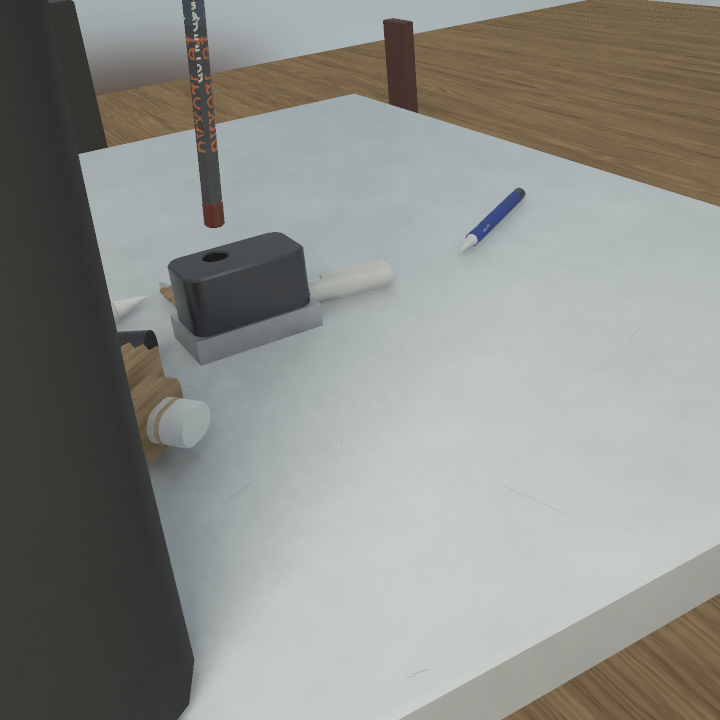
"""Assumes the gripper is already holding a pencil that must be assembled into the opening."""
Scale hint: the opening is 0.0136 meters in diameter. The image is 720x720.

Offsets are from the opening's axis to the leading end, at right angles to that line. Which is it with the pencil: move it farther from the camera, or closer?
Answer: Move it closer to the camera, 3.1 mm.
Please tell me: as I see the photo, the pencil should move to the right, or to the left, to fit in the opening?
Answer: To the left
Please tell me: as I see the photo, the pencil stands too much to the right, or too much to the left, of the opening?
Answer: Too much to the right
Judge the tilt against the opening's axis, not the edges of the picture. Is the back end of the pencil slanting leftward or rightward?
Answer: It slants rightward.
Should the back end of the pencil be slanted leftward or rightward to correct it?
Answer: It should be slanted leftward.
